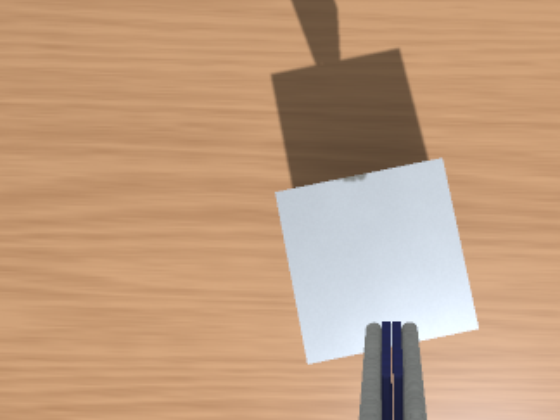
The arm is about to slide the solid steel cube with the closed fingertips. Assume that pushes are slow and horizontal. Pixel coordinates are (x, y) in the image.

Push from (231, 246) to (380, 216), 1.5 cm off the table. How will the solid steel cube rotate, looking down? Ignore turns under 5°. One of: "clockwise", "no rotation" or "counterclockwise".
clockwise
